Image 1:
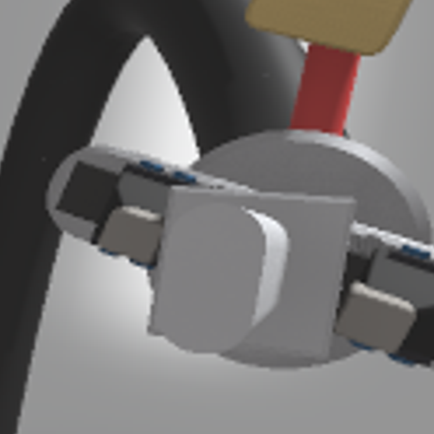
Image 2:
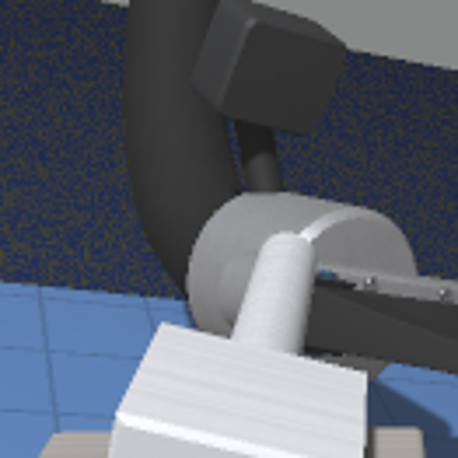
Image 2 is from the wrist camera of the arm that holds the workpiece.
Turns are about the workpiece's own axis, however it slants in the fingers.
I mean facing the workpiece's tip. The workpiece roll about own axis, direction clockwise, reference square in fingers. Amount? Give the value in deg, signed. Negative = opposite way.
-16
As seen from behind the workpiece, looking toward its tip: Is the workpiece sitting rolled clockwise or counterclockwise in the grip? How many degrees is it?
Clockwise, 16°
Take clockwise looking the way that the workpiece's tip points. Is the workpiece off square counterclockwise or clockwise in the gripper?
Clockwise
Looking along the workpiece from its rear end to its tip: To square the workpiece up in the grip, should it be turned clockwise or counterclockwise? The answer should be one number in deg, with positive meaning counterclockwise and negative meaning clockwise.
16
